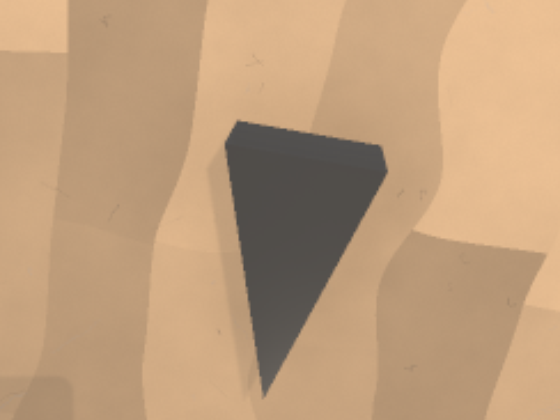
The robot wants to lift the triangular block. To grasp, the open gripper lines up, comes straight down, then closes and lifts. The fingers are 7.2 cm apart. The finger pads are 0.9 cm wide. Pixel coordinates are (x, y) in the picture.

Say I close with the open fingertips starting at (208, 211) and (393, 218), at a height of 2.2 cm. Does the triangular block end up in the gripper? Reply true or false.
true
